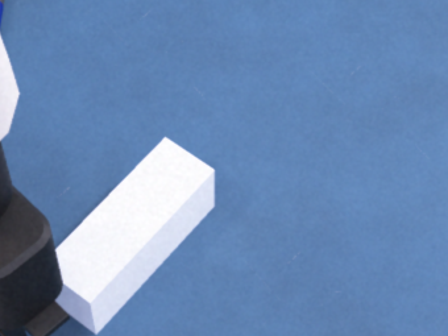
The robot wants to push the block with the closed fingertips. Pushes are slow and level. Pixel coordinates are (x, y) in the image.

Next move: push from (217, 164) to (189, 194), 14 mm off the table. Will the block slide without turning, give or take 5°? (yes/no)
yes
